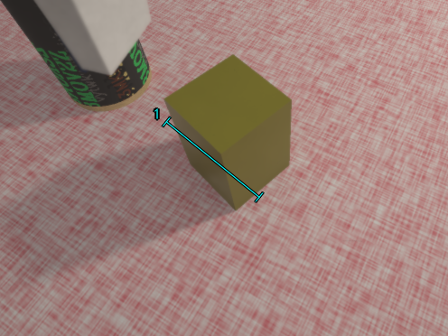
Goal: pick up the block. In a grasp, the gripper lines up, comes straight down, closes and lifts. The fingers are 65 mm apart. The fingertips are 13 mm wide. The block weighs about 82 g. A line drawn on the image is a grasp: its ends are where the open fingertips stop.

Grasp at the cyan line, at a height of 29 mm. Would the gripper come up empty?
No.
